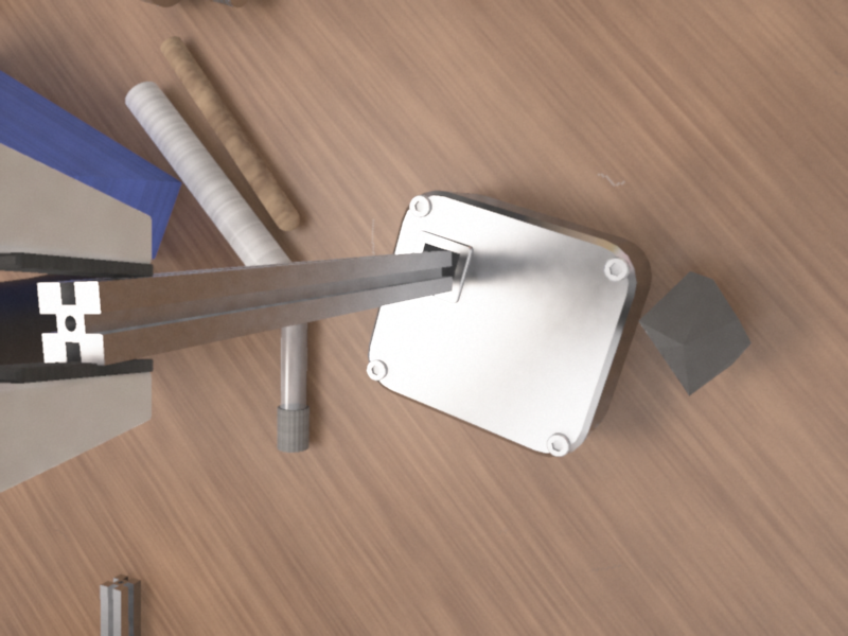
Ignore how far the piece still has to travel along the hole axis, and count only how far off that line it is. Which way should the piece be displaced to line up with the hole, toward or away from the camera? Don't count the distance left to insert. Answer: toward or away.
away

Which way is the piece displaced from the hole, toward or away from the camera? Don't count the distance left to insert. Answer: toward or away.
toward

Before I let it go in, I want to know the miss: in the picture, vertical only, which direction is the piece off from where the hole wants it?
Down

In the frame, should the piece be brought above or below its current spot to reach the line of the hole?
Above

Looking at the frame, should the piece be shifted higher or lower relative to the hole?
Higher

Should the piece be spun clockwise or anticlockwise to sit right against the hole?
clockwise

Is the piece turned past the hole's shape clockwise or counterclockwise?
counterclockwise

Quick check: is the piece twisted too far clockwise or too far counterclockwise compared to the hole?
counterclockwise
